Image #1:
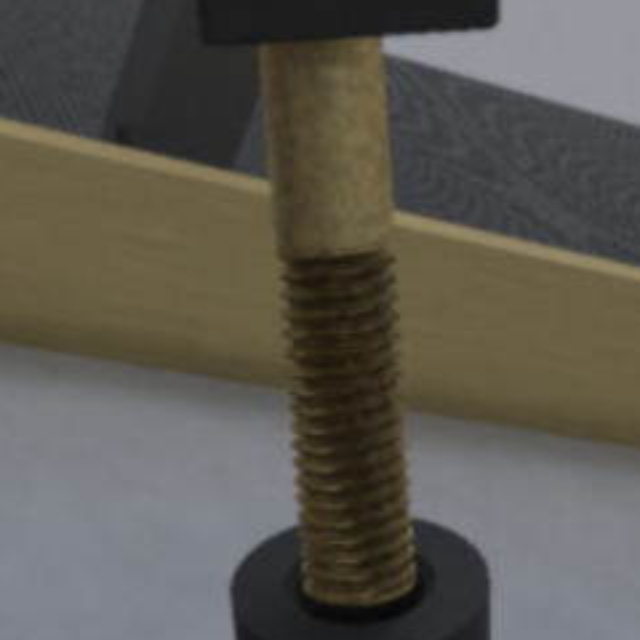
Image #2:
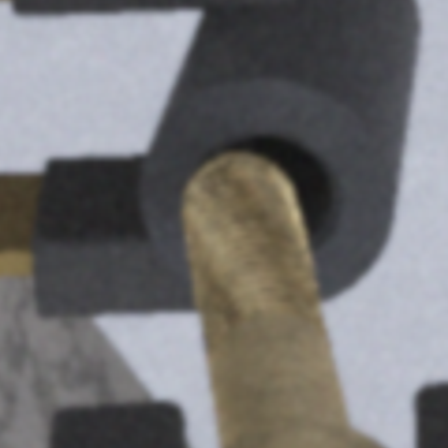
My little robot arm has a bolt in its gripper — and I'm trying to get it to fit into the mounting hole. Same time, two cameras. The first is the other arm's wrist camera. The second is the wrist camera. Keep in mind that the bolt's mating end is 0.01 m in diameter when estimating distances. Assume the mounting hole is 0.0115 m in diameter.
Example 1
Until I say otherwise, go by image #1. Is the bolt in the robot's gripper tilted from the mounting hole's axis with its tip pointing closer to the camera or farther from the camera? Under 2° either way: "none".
Closer
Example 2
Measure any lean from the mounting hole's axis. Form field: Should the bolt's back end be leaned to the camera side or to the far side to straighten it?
The back end should be leaned 12° to the camera side.
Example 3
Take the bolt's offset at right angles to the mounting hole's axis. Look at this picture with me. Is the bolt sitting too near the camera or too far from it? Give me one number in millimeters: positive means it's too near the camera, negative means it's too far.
+2.4 mm
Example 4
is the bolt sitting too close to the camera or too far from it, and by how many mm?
too close to the camera, 2.4 mm
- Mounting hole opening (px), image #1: [359, 580]
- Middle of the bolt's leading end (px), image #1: [359, 586]
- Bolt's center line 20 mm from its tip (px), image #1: [343, 361]
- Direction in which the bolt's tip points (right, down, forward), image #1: [0.07, 0.95, 0.30]
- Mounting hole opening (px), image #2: [266, 198]
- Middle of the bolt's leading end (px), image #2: [238, 202]
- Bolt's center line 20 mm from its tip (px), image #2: [259, 308]
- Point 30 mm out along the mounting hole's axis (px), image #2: [221, 368]
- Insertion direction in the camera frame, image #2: [0.11, -0.39, 0.91]
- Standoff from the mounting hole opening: 1.1 mm
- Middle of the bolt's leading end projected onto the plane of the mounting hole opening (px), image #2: [239, 197]
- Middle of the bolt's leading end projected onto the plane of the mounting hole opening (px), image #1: [360, 596]
